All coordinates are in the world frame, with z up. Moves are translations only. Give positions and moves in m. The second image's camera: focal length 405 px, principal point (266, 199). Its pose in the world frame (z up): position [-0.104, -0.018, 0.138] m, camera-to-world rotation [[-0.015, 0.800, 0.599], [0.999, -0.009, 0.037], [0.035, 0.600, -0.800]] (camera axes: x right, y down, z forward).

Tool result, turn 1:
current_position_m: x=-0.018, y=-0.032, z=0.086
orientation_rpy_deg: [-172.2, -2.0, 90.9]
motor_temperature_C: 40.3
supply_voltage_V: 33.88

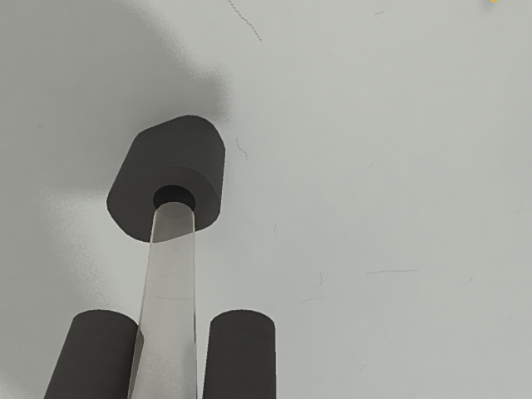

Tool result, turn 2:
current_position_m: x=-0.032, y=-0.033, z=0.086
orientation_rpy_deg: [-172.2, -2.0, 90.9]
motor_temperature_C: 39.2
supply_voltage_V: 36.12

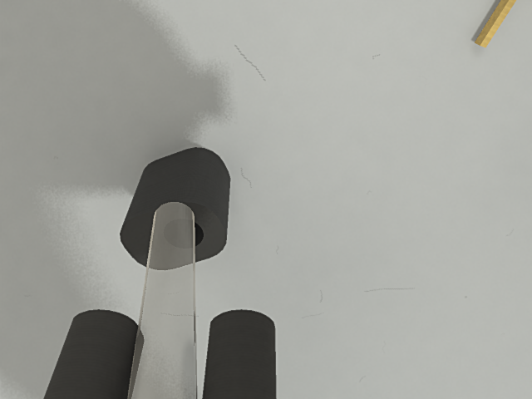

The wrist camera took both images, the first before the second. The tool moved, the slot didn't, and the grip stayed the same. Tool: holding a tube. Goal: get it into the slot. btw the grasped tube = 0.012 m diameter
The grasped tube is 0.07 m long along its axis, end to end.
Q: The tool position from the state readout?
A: x=-0.032, y=-0.033, z=0.086
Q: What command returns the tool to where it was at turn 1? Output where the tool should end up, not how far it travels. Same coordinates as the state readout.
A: x=-0.018, y=-0.032, z=0.086
